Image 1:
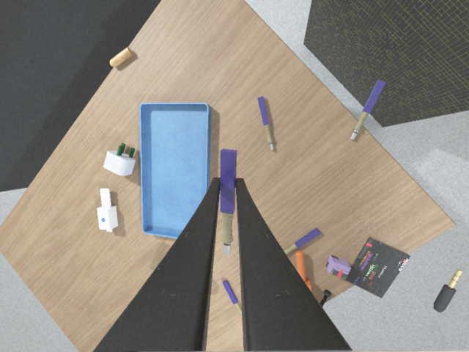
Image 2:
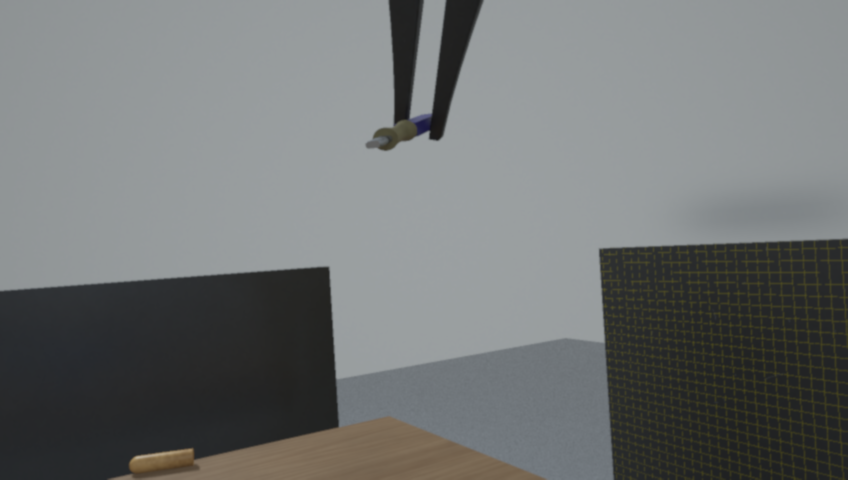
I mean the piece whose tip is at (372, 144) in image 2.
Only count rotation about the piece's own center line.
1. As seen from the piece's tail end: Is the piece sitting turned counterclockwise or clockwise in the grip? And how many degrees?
15.3° clockwise

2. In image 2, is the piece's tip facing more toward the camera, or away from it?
toward
